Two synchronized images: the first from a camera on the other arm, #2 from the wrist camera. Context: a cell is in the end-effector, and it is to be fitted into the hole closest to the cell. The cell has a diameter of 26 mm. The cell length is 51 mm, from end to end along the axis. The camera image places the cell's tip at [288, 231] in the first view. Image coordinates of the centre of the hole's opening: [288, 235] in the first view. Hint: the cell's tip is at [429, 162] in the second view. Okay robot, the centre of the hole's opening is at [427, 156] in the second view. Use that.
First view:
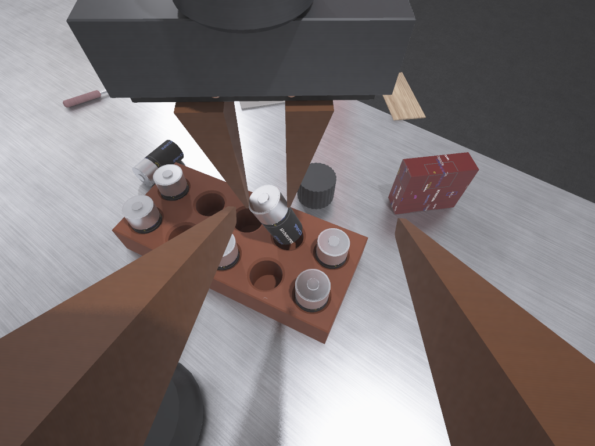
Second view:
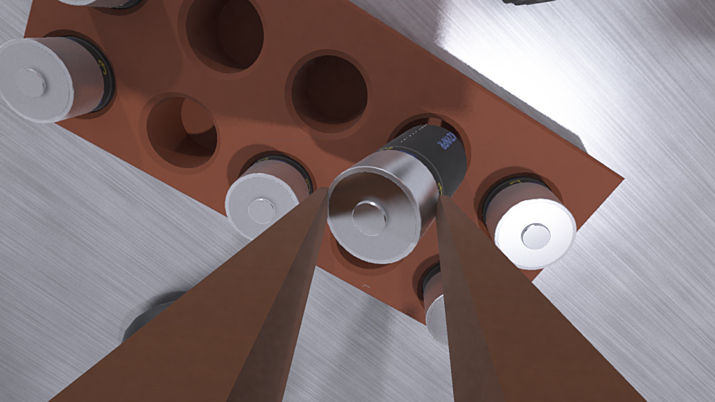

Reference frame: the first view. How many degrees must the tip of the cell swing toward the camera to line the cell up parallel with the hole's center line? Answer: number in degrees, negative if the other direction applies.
2
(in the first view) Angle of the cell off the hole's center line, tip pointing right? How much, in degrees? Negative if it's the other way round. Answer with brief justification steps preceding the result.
Tip at [288, 231]
50 mm back along its center line: [263, 198]
If it were straight, that would be at [287, 194]
The difference has a component of 23.7 px left
At about 1.37 px/mm, that's 23.7 / 1.37 = 17.3 mm
Its tail end leans asin(17.3 / 50) = 20° that way, so its tip points right
Final answer: 20
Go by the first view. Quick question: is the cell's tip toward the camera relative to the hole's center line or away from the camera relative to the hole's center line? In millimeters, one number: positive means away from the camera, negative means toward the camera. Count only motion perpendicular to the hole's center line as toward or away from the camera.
0.0
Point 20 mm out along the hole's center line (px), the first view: [287, 222]
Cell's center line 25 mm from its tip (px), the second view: [404, 185]
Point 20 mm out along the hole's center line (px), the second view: [431, 173]
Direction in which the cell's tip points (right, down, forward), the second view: [0.42, -0.35, 0.84]
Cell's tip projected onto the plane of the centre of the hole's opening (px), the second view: [427, 156]
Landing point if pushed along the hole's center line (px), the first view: [288, 235]
